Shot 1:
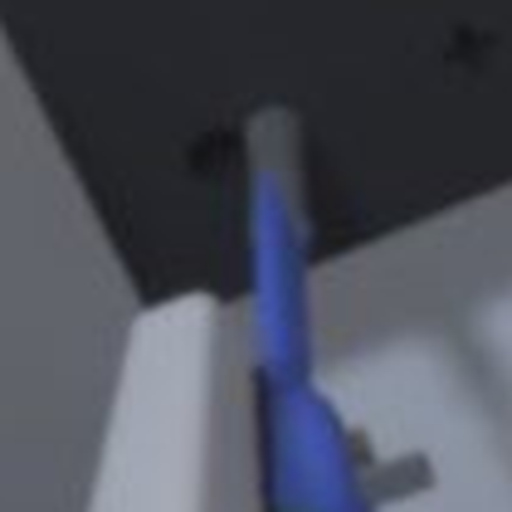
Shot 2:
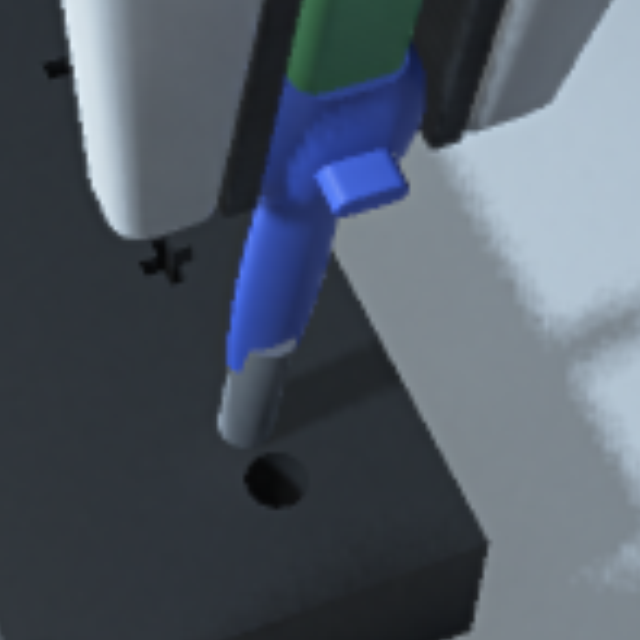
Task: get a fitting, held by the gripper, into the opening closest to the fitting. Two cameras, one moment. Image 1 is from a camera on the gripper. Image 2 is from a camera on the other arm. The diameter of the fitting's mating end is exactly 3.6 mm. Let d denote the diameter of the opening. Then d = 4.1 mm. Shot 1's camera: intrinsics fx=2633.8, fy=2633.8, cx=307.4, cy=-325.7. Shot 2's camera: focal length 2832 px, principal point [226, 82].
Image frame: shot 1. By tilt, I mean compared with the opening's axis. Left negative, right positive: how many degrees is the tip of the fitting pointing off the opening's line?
4°
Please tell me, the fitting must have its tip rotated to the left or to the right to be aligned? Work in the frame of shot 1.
To the left.
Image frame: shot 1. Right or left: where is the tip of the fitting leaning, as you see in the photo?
right
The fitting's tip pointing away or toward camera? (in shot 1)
toward
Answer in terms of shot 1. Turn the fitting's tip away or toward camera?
away
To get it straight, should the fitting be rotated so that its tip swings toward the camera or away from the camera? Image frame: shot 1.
Away from the camera
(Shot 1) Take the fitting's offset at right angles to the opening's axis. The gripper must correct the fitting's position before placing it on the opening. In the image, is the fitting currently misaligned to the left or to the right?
To the right
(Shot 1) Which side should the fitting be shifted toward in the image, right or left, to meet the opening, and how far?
Left, 4.1 mm
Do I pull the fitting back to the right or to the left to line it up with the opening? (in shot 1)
left
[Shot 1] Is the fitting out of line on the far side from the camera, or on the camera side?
On the camera side, 1.4 mm.
